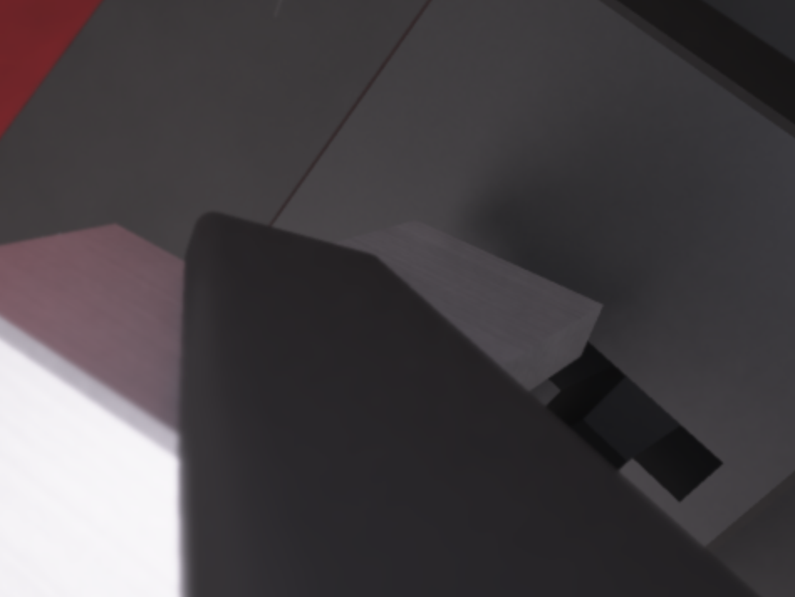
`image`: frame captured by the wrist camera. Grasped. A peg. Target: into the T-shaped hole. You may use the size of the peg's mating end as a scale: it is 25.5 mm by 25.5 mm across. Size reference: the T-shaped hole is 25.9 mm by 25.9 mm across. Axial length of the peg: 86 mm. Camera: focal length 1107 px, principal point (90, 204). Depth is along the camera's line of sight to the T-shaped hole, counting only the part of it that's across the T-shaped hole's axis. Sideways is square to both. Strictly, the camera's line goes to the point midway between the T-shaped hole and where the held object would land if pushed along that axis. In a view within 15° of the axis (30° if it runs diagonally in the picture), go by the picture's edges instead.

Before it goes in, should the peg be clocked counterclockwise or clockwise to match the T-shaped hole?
clockwise
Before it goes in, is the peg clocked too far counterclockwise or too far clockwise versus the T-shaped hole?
counterclockwise
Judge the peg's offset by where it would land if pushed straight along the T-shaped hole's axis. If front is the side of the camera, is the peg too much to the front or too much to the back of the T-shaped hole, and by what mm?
Too much to the back, 1.3 mm.
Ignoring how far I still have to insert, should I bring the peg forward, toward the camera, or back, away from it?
I should bring it forward.
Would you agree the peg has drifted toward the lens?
No
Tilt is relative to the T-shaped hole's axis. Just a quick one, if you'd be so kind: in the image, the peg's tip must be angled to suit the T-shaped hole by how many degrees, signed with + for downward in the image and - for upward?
+4°
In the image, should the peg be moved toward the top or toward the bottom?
Bottom
